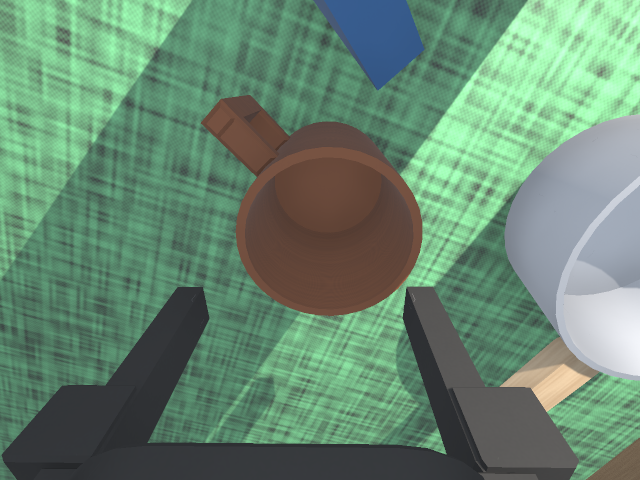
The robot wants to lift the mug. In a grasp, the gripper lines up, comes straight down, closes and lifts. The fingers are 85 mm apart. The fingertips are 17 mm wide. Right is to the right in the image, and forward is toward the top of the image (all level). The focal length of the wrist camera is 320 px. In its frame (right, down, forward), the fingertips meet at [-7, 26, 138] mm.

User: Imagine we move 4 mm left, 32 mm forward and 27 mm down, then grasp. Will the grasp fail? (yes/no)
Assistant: yes

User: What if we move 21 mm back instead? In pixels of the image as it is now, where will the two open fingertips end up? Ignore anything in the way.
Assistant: [214, 337] and [398, 338]

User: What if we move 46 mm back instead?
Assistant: [221, 375] and [393, 376]

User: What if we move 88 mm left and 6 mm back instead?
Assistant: [14, 309] and [202, 309]

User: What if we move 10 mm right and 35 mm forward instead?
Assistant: [218, 228] and [439, 226]
